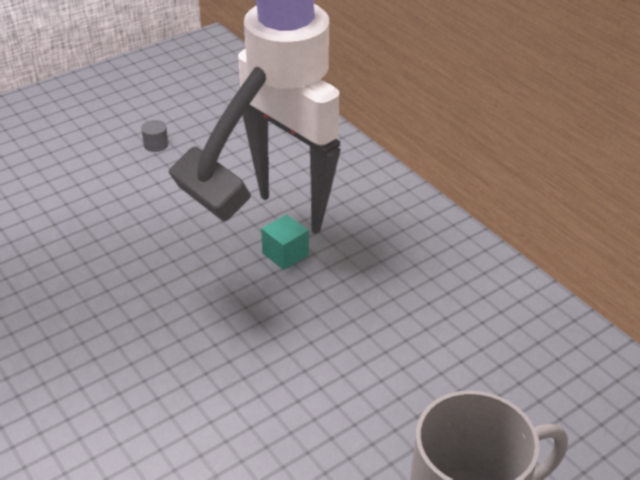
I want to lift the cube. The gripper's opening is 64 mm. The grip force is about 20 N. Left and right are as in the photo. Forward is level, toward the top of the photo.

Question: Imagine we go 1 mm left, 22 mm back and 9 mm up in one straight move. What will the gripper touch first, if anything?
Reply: Nothing
